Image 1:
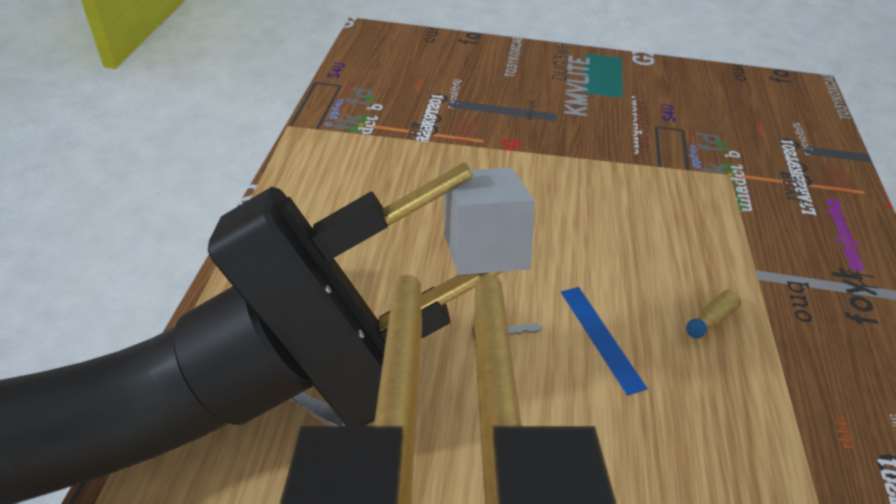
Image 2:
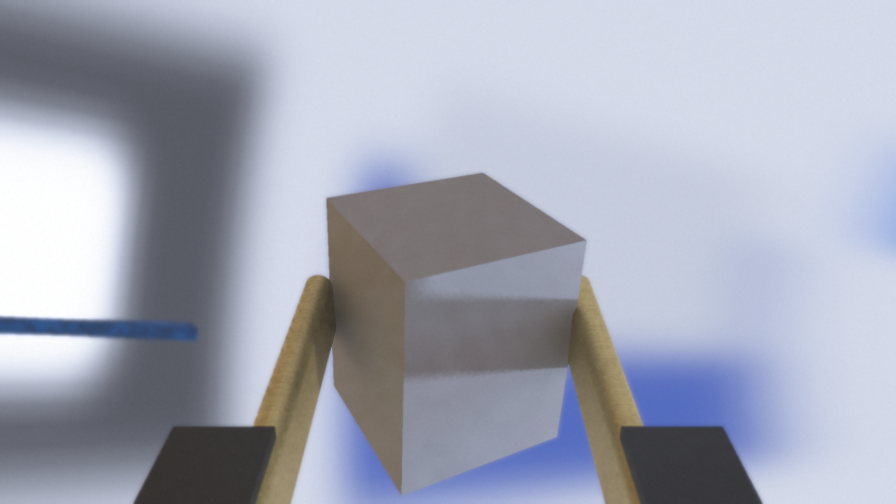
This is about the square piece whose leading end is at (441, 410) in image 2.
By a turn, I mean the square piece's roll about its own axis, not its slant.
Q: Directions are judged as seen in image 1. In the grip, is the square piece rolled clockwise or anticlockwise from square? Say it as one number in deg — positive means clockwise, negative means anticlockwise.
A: 29

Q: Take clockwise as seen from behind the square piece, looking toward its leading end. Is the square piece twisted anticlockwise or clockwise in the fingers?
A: Anticlockwise

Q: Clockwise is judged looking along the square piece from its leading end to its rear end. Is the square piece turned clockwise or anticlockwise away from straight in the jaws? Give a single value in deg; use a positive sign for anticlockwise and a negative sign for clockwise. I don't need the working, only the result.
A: -29

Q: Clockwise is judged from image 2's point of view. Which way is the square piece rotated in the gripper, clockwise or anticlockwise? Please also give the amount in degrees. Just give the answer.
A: Anticlockwise, 29 degrees
